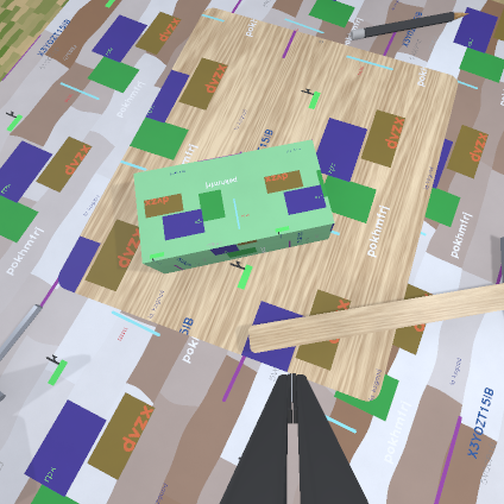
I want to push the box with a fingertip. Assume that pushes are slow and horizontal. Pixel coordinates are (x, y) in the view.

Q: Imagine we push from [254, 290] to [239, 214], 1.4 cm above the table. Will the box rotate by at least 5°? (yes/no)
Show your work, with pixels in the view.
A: In the view, it goes mostly up.
The center of mass is at [236, 208]. Projected to the push's height, it's at [238, 212].
The push's line passes through the center of mass.
Pushing up, through the center of mass, slides it with almost no turn.
Answer: no
